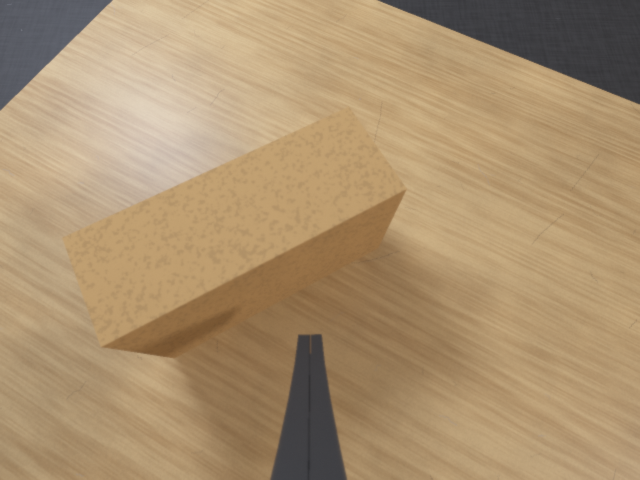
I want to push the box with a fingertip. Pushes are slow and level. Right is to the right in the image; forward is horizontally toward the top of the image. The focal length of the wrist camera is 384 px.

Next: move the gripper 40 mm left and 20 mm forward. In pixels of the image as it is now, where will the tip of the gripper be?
(183, 278)

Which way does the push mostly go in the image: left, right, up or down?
left

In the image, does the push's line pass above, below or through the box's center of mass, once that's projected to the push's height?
Below it

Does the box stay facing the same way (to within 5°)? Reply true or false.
false
